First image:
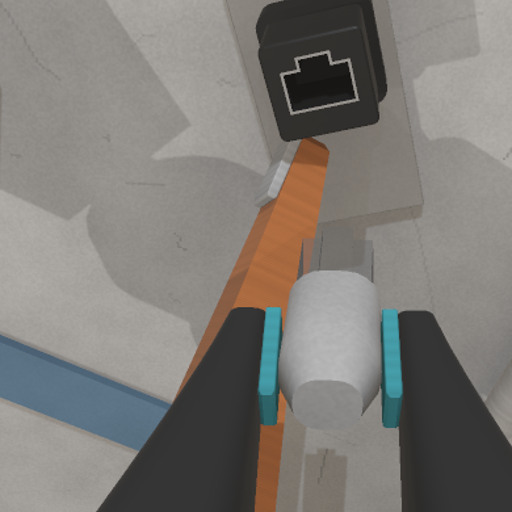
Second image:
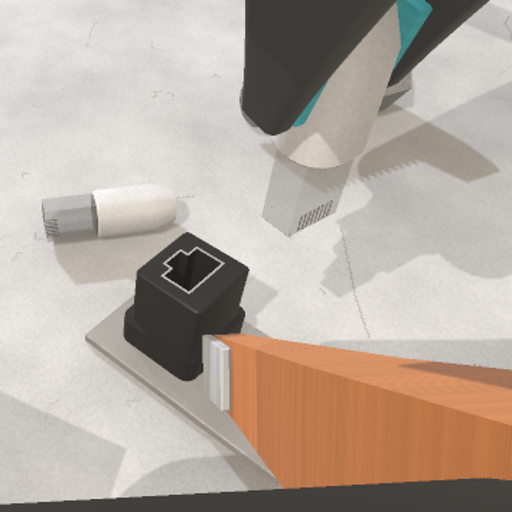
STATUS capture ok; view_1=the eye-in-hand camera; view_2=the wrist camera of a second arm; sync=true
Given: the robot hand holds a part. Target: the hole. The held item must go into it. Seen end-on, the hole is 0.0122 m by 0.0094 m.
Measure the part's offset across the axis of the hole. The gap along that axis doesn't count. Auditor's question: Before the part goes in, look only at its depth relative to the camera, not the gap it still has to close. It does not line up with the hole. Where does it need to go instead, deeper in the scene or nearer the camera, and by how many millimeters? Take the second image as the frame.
Deeper in the scene, 8.8 mm

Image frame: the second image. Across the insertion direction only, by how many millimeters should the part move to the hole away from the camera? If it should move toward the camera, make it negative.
+8.8 mm

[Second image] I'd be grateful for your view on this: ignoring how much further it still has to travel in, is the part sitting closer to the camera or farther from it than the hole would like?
closer

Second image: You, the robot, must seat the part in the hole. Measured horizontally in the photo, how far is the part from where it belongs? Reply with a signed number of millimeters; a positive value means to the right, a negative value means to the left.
+17.4 mm

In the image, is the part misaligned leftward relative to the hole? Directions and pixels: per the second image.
No

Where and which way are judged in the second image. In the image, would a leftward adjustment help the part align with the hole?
Yes

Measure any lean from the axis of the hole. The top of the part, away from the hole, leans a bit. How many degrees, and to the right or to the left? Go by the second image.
1.8° to the left

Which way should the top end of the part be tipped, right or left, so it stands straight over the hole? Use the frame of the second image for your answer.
It should be tipped right.

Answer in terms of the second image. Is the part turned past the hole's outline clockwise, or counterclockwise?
clockwise

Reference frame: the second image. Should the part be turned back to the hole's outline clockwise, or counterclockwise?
counterclockwise
